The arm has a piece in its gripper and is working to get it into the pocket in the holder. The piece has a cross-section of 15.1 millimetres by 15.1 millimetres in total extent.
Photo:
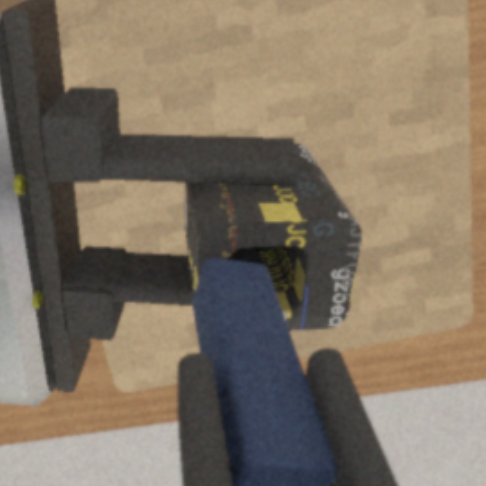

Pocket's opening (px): [266, 281]
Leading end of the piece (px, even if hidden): [228, 286]
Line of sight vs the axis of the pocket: 35°
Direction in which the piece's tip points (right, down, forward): [-0.06, -0.57, 0.82]
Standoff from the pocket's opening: 2 mm
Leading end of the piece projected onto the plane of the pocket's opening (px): [227, 282]
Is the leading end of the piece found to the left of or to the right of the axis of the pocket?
Left
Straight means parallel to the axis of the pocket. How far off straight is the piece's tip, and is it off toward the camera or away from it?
3°, toward the camera
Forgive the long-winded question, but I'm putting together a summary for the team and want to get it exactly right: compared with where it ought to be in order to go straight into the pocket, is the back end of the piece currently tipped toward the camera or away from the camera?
Away
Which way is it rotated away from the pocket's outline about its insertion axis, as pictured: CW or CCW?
CW
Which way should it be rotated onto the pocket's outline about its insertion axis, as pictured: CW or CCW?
CCW
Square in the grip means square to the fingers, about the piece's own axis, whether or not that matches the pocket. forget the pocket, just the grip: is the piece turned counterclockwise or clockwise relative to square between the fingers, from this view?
clockwise
